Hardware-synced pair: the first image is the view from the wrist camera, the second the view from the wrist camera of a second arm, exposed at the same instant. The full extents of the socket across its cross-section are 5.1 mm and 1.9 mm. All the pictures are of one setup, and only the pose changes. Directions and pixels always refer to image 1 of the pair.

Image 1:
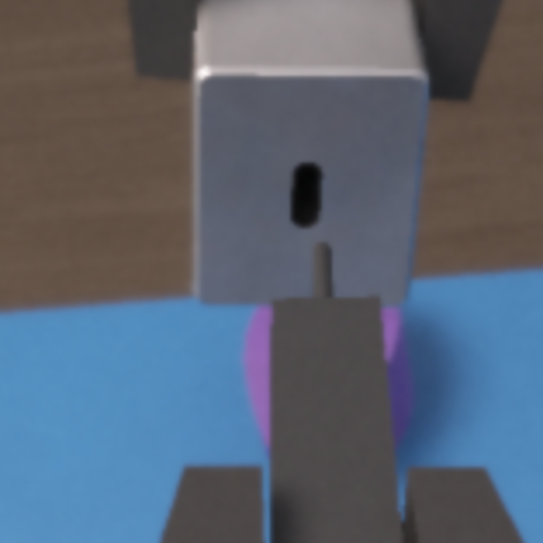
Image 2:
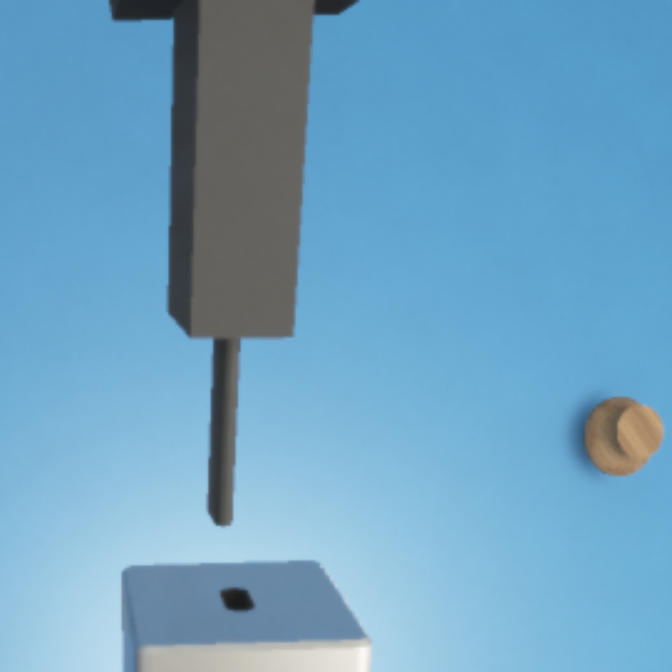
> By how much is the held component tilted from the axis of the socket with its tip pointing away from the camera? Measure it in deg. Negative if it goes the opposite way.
2
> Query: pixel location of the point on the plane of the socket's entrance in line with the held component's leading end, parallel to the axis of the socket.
(319, 229)

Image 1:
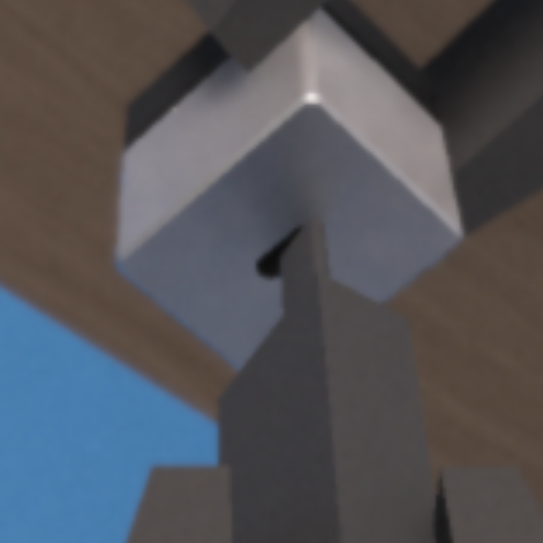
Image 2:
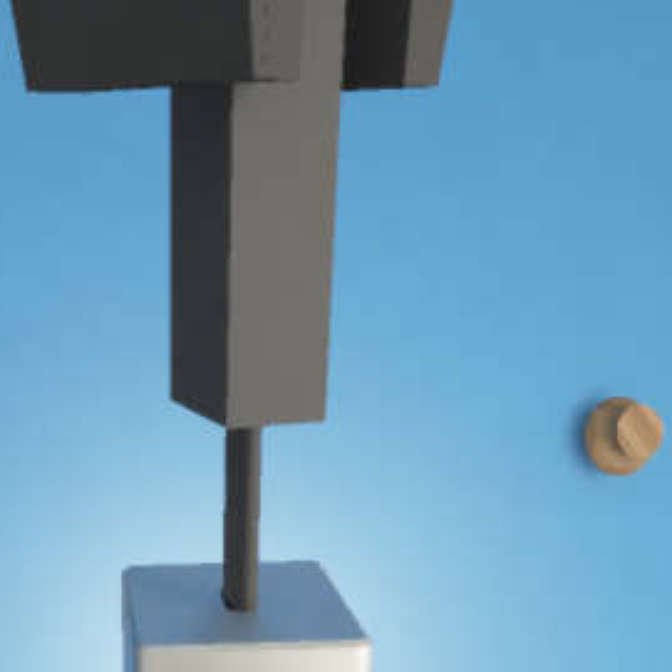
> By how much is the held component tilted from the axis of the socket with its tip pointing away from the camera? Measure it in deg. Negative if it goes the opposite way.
0
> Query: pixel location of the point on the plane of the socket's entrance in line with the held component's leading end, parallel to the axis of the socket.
(302, 240)

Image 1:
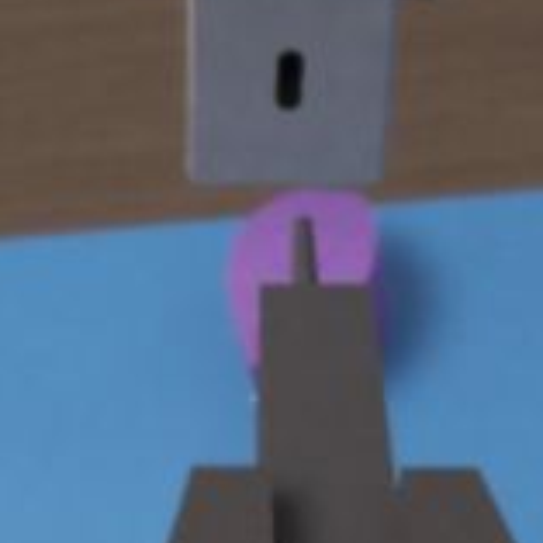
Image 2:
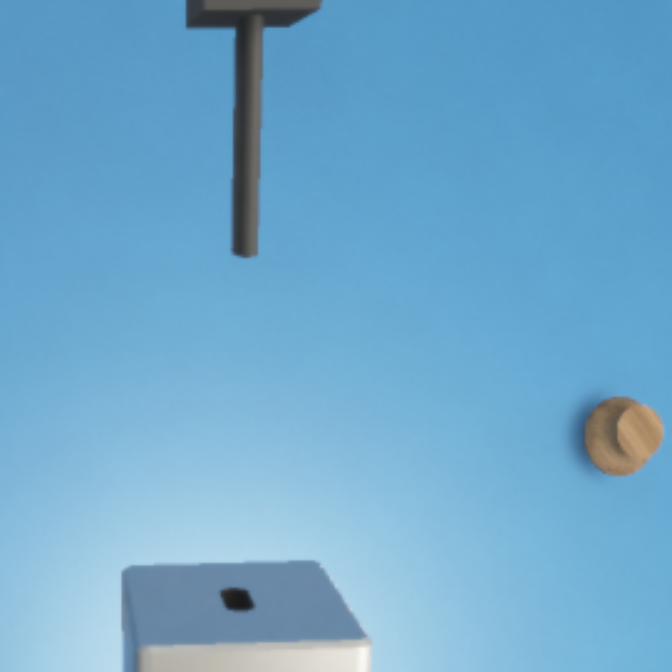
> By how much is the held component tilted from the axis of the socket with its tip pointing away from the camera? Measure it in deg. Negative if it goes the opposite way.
0
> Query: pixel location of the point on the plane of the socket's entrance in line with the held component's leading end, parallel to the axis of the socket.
(289, 80)

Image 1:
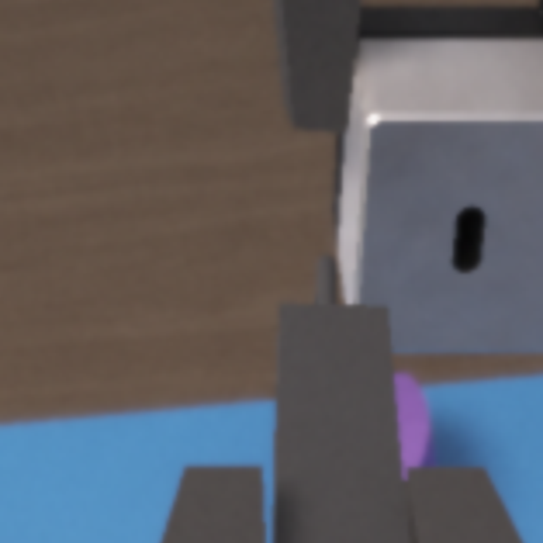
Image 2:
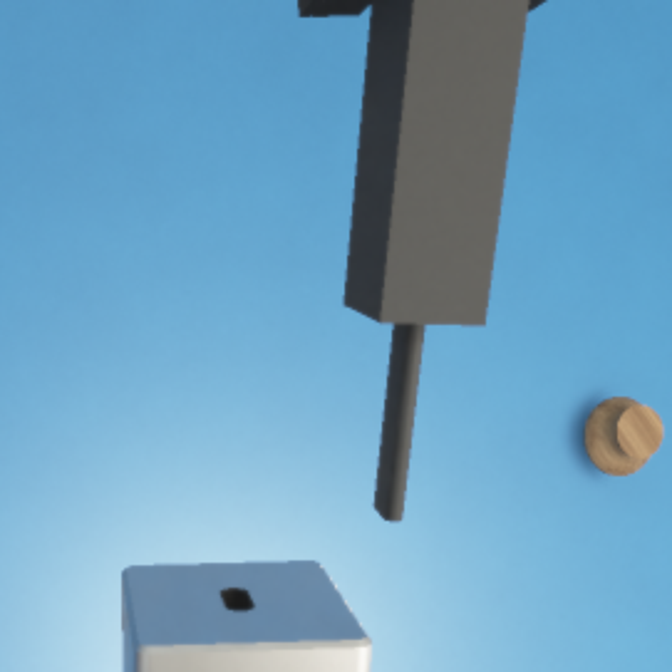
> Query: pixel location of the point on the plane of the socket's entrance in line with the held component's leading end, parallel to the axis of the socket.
(320, 243)

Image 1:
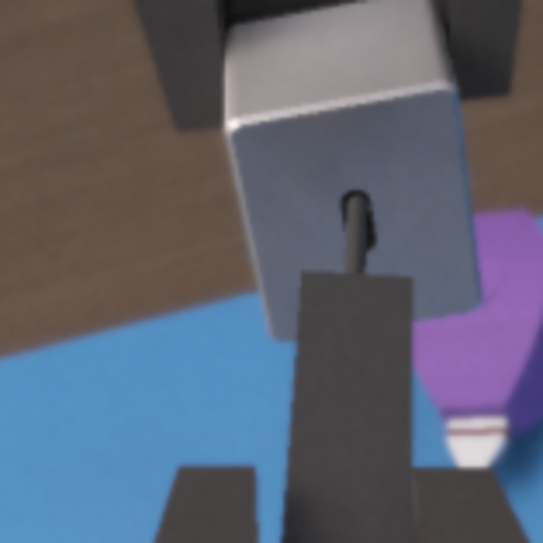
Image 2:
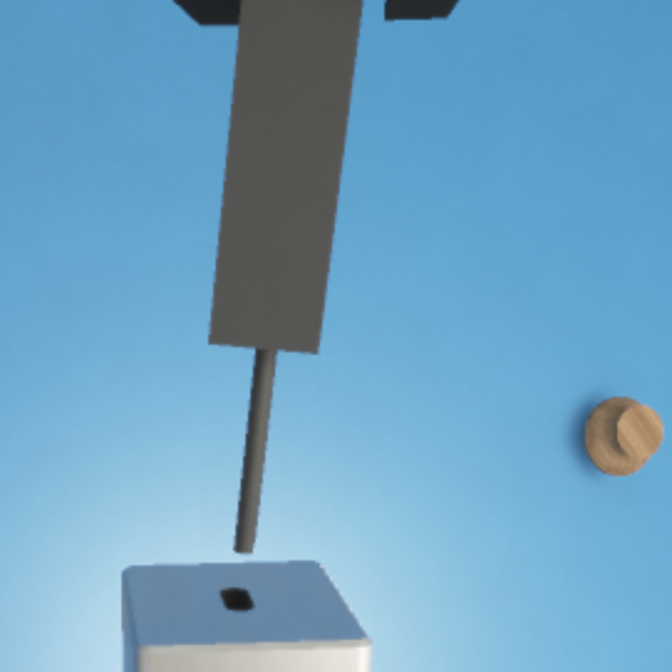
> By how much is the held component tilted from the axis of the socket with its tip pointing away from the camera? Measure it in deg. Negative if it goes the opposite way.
-3
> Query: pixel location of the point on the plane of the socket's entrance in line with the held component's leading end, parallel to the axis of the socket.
(352, 186)

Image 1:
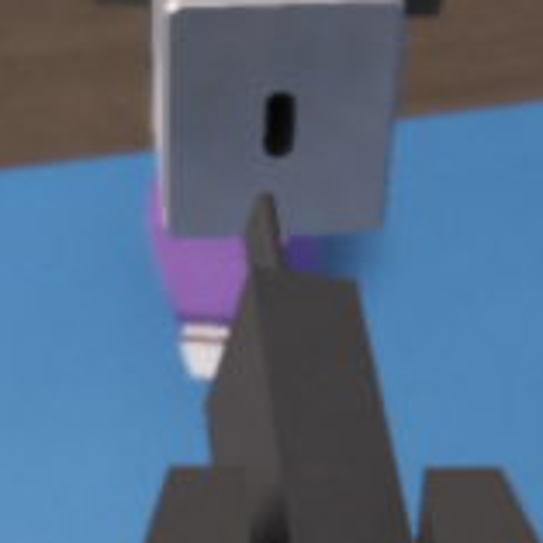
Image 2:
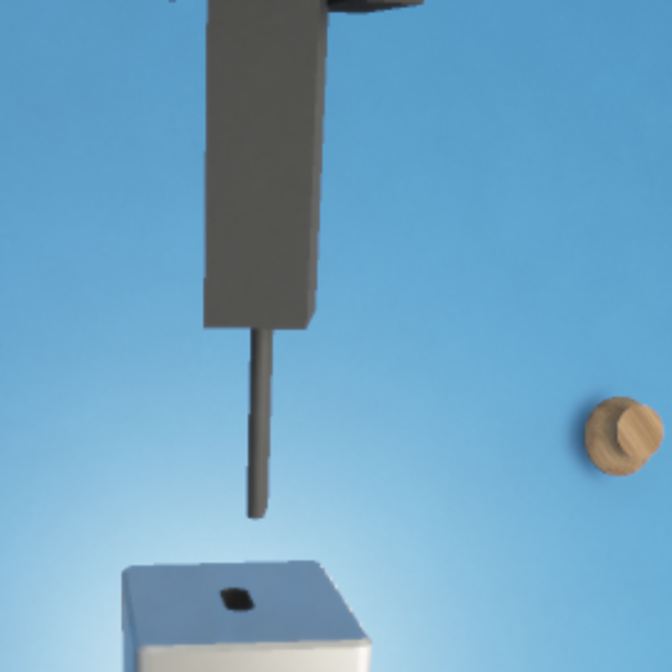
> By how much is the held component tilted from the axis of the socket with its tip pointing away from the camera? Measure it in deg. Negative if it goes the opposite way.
0
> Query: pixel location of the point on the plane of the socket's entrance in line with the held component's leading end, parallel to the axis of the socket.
(250, 172)
